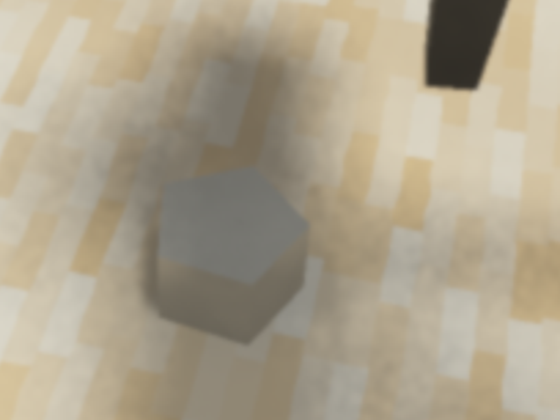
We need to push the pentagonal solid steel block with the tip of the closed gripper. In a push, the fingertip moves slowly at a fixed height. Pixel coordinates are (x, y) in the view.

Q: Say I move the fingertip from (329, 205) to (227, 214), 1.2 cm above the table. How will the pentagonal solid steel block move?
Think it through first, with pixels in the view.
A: In the view, it goes mostly left.
The center of mass is at (226, 253). Projected to the push's height, it's at (225, 258).
The push's line passes above the center of mass.
Pushing left, above the center of mass, turns it counterclockwise.
Answer: It slides, and turns counterclockwise by about 35° (seen from above).
